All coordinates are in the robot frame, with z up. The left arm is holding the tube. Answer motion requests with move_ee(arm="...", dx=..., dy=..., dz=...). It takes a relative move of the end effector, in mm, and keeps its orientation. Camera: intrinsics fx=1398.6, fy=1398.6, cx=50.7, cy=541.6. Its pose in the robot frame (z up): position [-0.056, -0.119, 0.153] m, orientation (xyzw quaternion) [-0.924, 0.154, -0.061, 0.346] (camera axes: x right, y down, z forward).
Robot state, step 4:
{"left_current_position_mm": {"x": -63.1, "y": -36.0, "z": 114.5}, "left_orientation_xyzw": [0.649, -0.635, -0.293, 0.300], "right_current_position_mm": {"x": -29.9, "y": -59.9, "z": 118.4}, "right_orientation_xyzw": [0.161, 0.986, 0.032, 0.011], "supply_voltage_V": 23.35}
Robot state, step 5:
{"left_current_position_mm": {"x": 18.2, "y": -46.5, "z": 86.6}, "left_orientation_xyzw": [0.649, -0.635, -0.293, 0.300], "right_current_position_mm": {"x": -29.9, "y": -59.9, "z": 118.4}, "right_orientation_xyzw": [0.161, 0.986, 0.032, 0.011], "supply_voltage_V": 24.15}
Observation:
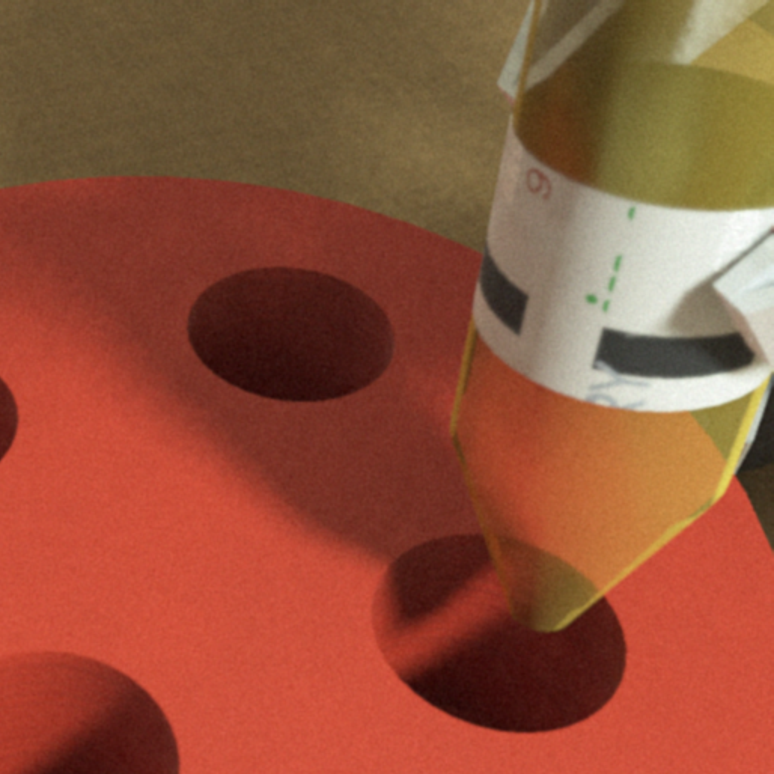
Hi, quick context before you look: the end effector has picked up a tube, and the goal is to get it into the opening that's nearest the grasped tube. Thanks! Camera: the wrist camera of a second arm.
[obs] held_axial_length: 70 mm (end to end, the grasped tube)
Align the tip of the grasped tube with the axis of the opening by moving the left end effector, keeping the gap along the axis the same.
move_ee(arm="left", dx=-5.0, dy=-0.4, dz=0.0)

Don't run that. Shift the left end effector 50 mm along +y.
move_ee(arm="left", dx=0.0, dy=50.0, dz=0.0)
